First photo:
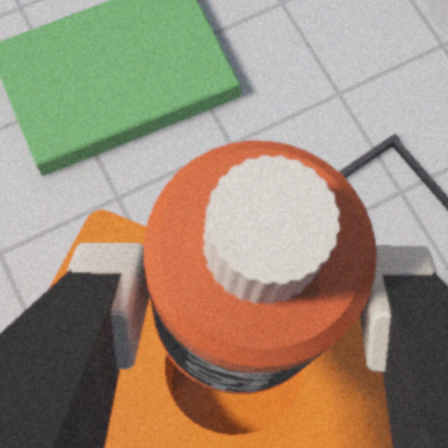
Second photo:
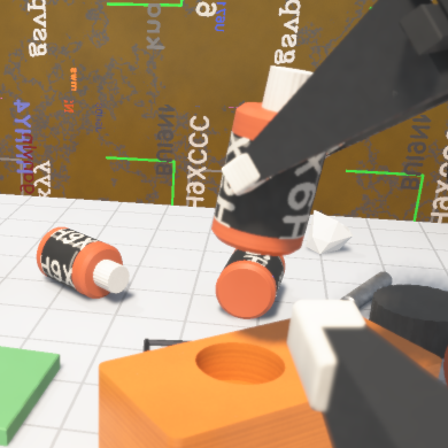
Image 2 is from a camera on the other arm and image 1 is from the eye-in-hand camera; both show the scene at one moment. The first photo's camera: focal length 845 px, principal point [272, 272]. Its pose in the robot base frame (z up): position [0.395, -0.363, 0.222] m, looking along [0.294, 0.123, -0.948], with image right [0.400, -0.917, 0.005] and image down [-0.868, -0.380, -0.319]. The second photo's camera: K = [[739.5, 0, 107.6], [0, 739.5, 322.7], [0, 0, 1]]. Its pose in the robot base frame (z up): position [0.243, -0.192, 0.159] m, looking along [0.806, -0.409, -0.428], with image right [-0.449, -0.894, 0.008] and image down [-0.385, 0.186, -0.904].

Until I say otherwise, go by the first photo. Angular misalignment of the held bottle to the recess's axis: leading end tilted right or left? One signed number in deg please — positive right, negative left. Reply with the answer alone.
-5.8
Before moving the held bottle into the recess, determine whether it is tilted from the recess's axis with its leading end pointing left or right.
left
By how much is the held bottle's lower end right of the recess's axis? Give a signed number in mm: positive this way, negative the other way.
2.6
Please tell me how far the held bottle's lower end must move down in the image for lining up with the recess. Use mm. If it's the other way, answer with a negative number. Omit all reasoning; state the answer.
0.1
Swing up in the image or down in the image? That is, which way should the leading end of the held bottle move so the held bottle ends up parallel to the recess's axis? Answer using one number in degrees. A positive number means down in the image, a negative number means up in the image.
5.3
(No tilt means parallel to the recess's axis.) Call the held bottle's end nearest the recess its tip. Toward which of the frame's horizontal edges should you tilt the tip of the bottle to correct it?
Toward the bottom edge
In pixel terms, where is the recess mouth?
[234, 364]
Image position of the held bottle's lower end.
[240, 309]
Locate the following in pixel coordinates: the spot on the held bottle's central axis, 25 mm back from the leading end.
[251, 277]
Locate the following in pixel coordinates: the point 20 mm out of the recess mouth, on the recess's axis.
[231, 342]
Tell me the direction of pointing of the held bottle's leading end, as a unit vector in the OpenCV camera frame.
[-0.11, 0.23, 0.97]
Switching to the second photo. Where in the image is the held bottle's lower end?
[254, 242]
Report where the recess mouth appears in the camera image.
[239, 362]
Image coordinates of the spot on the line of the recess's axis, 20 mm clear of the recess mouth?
[244, 311]
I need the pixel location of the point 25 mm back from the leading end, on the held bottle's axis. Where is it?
[272, 168]
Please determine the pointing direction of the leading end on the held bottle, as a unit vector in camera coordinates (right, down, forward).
[-0.14, 0.90, 0.41]
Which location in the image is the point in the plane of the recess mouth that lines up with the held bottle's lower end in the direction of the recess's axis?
[243, 359]
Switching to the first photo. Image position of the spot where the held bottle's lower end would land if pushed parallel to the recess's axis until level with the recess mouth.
[246, 363]
